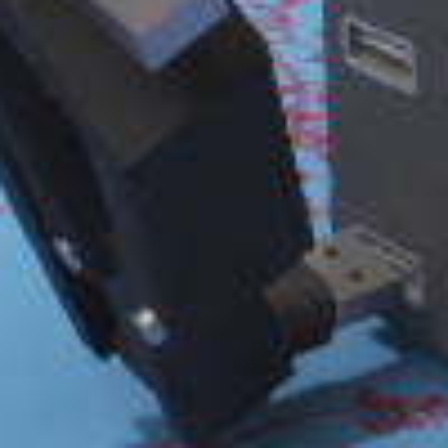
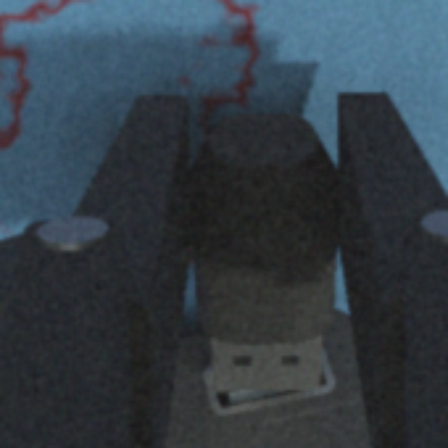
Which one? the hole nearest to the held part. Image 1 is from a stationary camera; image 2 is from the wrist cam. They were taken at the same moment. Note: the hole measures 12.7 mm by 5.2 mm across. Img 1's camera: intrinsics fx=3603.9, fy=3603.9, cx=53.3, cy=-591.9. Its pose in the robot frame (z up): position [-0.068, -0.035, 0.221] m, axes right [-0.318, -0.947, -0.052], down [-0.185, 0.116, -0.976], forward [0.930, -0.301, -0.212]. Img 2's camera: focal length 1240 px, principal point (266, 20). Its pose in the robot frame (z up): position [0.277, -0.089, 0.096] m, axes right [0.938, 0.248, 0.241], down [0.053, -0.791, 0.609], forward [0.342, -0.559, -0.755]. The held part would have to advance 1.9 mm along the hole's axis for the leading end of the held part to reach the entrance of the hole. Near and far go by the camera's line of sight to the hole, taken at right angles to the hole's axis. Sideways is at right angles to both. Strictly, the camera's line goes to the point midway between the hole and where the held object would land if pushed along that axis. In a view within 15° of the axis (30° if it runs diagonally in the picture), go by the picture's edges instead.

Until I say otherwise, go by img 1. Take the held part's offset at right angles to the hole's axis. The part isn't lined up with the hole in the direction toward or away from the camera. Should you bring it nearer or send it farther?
Farther
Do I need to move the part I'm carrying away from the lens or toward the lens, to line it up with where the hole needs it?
I need to move it away from the lens.
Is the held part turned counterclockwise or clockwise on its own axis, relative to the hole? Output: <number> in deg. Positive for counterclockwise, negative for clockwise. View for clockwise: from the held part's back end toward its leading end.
-13
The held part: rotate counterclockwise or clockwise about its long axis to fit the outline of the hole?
counterclockwise
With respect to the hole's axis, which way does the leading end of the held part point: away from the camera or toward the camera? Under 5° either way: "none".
none
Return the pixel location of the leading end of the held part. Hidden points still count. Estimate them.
(376, 265)
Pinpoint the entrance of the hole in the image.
(386, 265)
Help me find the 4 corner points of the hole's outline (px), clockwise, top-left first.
(355, 230), (417, 263), (419, 301), (356, 267)
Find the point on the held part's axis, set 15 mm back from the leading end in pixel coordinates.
(283, 300)
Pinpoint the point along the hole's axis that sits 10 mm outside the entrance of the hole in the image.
(325, 288)
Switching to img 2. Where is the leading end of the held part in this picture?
(266, 374)
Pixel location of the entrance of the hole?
(269, 378)
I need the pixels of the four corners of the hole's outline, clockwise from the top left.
(210, 371), (316, 348), (328, 385), (219, 409)
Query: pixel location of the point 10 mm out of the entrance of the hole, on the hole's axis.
(268, 324)
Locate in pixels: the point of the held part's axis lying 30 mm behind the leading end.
(264, 192)
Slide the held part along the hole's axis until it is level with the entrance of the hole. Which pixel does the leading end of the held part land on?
(267, 384)
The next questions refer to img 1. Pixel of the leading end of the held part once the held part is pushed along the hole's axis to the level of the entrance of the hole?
(388, 261)
